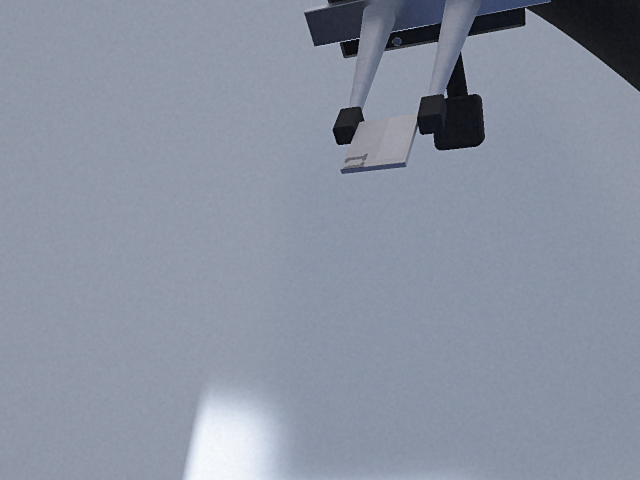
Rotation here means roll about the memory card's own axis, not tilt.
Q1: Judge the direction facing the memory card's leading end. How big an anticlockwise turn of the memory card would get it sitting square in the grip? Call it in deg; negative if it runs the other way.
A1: -2
